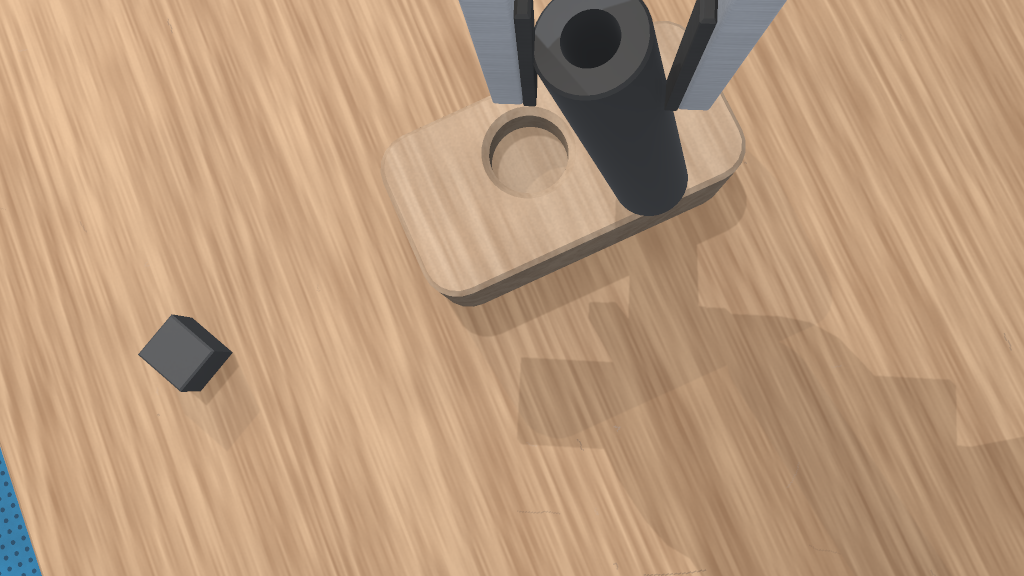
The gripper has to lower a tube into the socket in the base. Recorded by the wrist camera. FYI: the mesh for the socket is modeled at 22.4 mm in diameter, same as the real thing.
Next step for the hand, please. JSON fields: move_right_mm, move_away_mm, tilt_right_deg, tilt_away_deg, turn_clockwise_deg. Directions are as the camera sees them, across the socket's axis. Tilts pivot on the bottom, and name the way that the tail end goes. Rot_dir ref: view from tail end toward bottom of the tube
{"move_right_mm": -33.5, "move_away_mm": 5.1, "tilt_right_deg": 13, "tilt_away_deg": 2, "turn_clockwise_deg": 0}

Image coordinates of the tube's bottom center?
[649, 179]

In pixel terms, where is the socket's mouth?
[528, 151]

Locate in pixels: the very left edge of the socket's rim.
[489, 146]

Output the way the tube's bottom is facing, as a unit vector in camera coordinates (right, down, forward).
[0.28, 0.12, 0.95]

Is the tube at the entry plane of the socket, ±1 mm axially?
no

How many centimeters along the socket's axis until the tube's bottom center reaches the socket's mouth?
0.79 cm

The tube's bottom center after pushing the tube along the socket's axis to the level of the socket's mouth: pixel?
[646, 187]

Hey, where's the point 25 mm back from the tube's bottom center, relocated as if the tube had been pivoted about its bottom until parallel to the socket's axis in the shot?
[663, 151]

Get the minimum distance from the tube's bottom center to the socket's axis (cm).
3.39

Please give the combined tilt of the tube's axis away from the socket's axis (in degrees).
13
